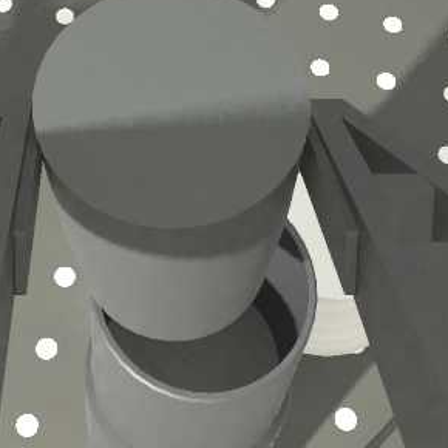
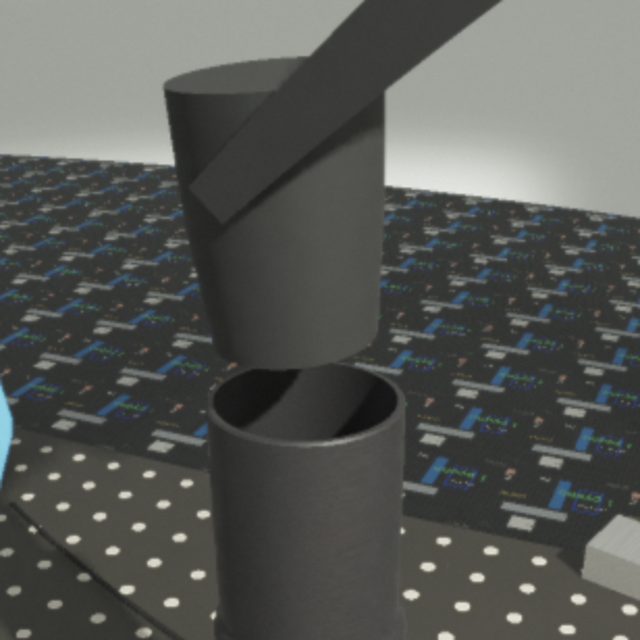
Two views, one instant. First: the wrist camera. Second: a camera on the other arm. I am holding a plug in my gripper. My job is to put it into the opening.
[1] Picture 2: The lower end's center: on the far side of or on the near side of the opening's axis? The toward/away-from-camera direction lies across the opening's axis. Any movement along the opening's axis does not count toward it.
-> Near side

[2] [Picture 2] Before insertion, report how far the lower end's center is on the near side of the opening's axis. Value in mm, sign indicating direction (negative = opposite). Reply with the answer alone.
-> +5

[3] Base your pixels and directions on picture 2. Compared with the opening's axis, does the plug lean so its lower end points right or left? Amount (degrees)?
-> Right, 4 degrees

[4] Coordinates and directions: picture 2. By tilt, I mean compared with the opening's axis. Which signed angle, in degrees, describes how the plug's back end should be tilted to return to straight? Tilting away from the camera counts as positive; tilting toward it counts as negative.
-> +2°

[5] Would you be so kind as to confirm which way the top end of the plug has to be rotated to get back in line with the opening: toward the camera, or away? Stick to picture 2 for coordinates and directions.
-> Away
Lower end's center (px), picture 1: (173, 248)
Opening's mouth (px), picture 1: (203, 284)
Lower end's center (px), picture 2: (295, 333)
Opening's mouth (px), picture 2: (305, 397)
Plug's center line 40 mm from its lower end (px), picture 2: (274, 91)
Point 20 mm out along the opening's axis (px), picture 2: (304, 288)
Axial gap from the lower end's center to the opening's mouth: 14 mm
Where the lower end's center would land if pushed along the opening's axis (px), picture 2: (296, 410)
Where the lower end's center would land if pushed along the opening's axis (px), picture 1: (169, 280)

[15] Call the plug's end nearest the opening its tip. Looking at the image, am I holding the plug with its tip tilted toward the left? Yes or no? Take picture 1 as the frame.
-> No

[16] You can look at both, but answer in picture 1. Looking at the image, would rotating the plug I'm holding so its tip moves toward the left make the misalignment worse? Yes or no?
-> No
